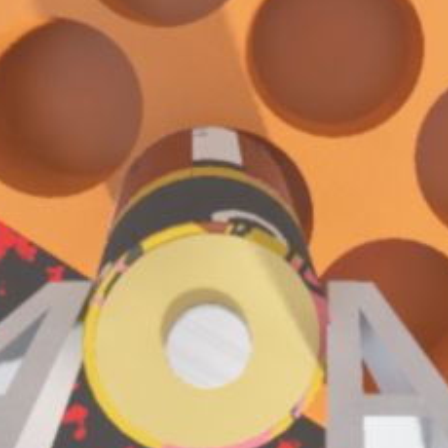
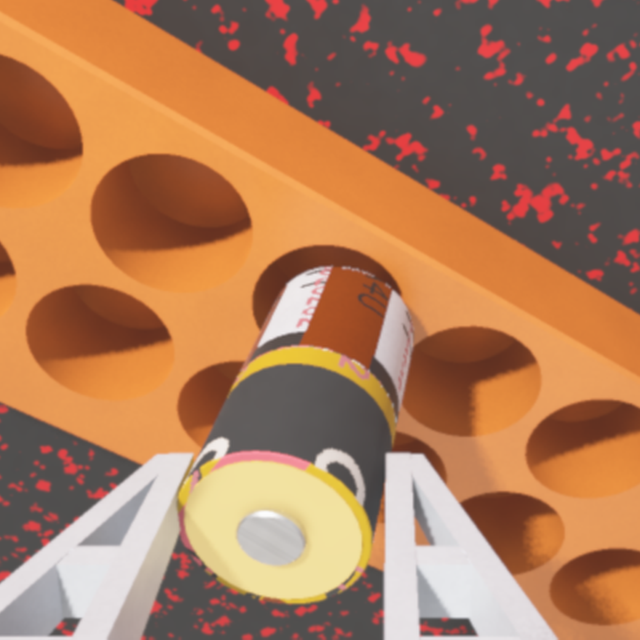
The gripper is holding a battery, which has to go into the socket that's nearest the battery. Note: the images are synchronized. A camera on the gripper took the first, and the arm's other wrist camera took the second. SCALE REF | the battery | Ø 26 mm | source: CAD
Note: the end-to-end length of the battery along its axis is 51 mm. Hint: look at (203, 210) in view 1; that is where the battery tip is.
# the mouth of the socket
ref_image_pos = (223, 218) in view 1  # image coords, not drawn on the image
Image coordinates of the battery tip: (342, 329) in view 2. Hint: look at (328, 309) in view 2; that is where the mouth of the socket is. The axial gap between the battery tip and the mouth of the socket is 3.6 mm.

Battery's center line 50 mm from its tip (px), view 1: (208, 342)
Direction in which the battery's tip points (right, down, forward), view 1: [-0.13, -0.12, 0.98]
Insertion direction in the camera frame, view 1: [-0.03, -0.02, 1.00]
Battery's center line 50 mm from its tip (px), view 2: (272, 533)
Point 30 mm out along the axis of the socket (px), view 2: (311, 425)
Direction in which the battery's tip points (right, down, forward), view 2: [0.13, -0.45, 0.88]
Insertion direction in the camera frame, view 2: [0.03, -0.54, 0.84]
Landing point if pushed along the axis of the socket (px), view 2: (343, 317)
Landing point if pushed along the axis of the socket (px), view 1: (205, 206)

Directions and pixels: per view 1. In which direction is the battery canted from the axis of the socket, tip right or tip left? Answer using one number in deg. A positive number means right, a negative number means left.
-6

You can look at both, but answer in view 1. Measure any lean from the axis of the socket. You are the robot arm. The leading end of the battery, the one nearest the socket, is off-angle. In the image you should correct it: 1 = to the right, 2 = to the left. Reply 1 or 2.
1

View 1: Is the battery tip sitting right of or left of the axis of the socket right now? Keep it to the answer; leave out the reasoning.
Left

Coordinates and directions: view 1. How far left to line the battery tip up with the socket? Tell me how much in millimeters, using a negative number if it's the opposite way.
-3

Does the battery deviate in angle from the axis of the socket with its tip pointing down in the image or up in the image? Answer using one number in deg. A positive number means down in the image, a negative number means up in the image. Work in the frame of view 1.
-6

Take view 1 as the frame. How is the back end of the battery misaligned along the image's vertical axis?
Tilted down
